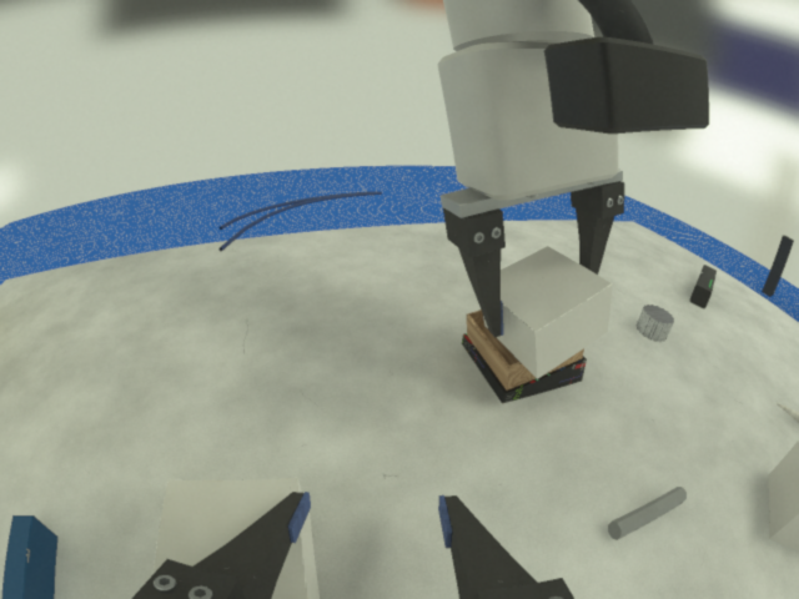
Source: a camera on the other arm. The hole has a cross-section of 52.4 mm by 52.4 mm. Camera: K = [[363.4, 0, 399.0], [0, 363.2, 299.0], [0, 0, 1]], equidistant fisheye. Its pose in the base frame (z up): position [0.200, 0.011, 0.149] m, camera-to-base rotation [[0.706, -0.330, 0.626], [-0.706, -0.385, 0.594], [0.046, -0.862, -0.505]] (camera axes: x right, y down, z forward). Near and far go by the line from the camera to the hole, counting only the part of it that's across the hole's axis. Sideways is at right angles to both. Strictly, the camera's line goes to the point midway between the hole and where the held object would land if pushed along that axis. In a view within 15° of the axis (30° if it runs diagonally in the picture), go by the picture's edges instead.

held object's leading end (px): (545, 329)
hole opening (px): (525, 324)
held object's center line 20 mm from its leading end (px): (544, 302)
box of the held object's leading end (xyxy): [485, 290, 607, 379]
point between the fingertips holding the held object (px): (543, 316)
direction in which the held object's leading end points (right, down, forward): [0.29, 0.77, 0.57]
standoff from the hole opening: 6.8 mm
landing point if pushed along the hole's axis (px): (544, 338)

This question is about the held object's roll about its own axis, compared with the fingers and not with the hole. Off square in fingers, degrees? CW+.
-4.7°

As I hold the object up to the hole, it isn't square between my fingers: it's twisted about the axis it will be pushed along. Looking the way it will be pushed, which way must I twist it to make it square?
Clockwise

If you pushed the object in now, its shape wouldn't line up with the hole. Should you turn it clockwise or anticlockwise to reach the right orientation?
Turn it clockwise.

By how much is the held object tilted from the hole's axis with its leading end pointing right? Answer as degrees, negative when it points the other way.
+6.7

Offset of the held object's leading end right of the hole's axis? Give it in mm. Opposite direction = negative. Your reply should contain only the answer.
+12.6

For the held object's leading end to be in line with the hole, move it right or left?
left

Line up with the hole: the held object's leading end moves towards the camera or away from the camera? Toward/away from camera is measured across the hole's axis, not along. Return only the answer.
away

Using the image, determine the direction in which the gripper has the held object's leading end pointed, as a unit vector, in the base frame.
[0.30, -0.16, -0.94]

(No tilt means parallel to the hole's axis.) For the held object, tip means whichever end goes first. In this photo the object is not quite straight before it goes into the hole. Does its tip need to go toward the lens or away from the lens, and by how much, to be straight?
Toward the lens, 5.3°

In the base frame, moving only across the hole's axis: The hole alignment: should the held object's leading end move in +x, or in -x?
+x

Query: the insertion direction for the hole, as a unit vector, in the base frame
[0.18, -0.10, -0.98]

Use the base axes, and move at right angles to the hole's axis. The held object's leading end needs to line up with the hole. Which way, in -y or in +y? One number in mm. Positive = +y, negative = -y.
+16.0
